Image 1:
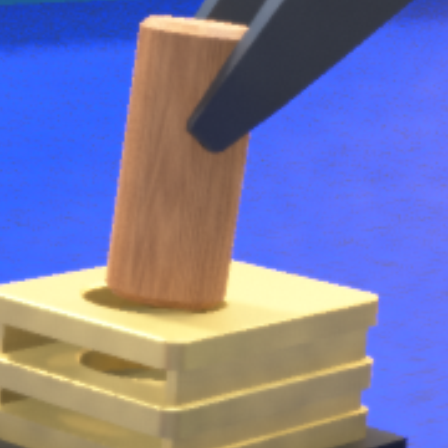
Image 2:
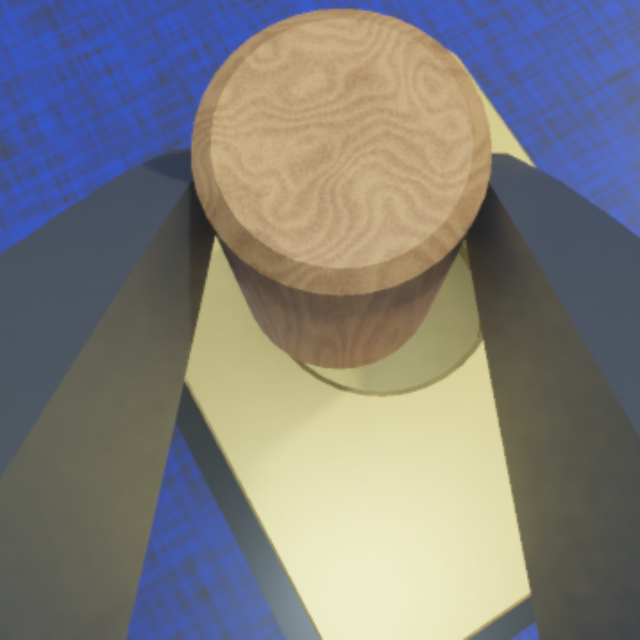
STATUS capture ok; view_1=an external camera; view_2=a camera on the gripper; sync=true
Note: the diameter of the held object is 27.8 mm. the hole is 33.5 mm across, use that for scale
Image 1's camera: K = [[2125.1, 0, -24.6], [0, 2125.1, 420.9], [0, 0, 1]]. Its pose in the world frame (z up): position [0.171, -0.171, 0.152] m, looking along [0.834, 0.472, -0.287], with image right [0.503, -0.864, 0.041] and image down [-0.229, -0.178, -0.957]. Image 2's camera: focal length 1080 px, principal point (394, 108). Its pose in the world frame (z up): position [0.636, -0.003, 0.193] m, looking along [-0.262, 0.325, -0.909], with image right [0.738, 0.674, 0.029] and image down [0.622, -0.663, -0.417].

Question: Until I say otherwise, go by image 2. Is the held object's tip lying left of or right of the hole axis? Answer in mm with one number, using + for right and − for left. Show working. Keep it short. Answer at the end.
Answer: Tip at (340, 272), hole at (380, 273)
Gap along the axis ≈ 1.2 mm
Pushed straight in, it lands at (340, 275)
Its miss has a component of 40.0 px left
Scale that way ≈ 6.86 px/mm
Offset = 40.0 / 6.86 = 5.8 mm
Final answer: -5.8

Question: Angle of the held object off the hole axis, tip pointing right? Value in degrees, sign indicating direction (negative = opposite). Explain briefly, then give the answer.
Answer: Tip at (340, 272)
50 mm back along its center line: (342, 176)
If it were straight, that would be at (332, 137)
The difference has a component of 10.2 px right
At about 9.82 px/mm, that's 10.2 / 9.82 = 1.0 mm
Its upper end leans asin(1.0 / 50) = 1° that way, so its tip points left
Final answer: -1

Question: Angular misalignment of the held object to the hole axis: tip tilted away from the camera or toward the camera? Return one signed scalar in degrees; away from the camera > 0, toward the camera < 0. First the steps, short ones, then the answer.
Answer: Tip at (340, 272)
50 mm back along its center line: (342, 176)
If it were straight, that would be at (332, 137)
The difference has a component of 38.5 px toward the camera
At about 9.1 px/mm, that's 38.5 / 9.1 = 4.2 mm
Its upper end leans asin(4.2 / 50) = 5° that way, so its tip points away from the camera
Final answer: 5
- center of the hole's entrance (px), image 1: (155, 296)
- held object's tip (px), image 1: (163, 297)
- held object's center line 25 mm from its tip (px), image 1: (179, 189)
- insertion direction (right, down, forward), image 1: [-0.04, 0.96, 0.29]
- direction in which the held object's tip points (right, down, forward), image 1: [-0.12, 0.96, 0.25]
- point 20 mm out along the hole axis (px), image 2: (383, 230)
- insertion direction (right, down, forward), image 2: [-0.03, 0.42, 0.91]
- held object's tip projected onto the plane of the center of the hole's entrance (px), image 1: (163, 302)

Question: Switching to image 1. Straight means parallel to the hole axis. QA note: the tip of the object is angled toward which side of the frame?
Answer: Left
